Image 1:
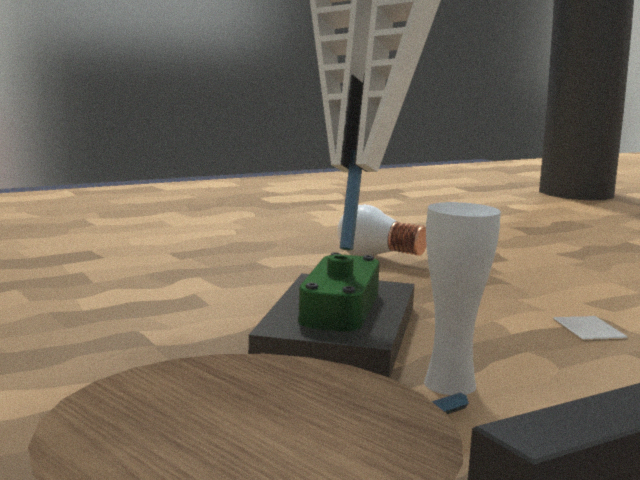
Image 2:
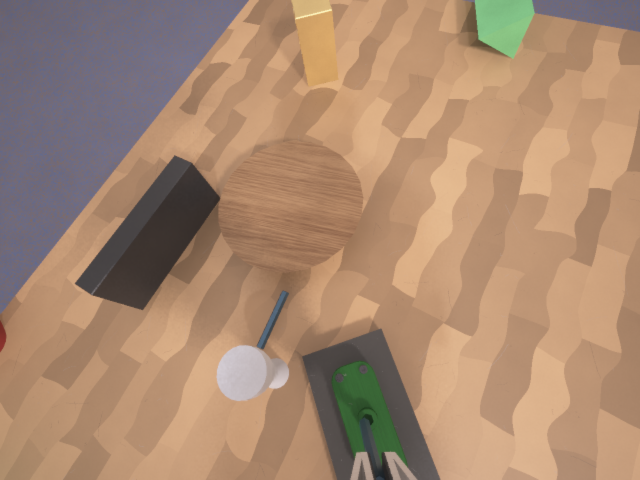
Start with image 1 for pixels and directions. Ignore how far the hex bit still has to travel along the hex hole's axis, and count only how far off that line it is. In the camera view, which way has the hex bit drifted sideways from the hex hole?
To the right
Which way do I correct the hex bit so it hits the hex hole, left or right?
left
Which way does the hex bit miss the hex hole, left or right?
right
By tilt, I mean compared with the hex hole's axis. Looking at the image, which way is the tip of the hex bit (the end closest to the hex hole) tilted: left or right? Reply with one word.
left
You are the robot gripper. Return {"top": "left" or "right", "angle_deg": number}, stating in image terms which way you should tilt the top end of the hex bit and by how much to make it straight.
{"top": "left", "angle_deg": 4}
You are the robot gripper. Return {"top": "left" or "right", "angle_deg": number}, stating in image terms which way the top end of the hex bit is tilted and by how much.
{"top": "right", "angle_deg": 4}
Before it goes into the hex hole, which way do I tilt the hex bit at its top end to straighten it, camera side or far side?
Camera side
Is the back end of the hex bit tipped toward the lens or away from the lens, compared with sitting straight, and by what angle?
Away from the lens, 23°
